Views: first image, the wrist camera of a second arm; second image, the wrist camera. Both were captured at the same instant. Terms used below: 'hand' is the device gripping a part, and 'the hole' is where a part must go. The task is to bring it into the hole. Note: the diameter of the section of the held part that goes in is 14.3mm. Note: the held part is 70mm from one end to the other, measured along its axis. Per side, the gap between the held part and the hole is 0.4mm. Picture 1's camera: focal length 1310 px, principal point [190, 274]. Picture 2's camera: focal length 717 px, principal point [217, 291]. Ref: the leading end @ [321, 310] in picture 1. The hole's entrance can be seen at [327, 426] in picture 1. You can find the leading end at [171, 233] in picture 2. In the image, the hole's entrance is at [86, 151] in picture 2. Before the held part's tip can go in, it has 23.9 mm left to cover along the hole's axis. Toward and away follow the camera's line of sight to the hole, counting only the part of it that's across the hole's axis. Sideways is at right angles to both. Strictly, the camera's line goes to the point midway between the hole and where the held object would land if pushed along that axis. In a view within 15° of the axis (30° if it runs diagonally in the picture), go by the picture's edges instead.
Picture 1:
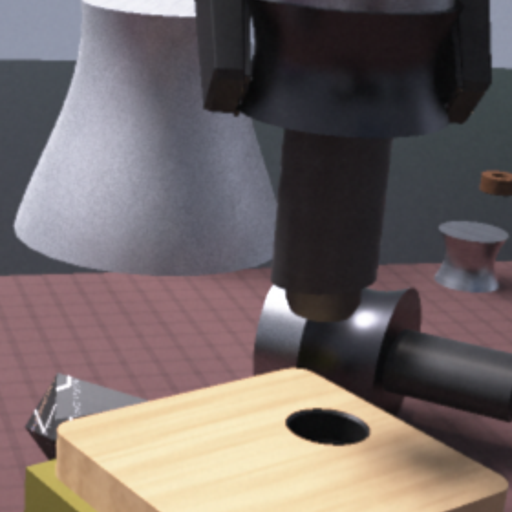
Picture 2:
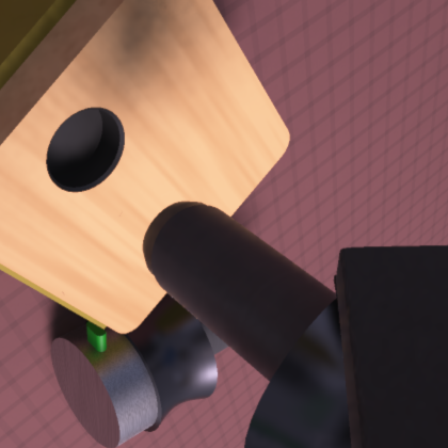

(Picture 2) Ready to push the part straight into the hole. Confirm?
Not yet. Move the part 2 mm up in the image and 3 mm toward the camera. Then guide it straight in.
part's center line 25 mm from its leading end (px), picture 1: [334, 180]
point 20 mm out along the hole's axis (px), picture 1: [338, 329]
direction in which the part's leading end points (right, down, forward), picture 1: [-0.06, 0.94, 0.34]
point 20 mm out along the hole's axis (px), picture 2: [155, 204]
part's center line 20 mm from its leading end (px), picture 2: [255, 300]
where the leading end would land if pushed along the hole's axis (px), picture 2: [90, 168]
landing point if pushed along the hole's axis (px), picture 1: [308, 426]
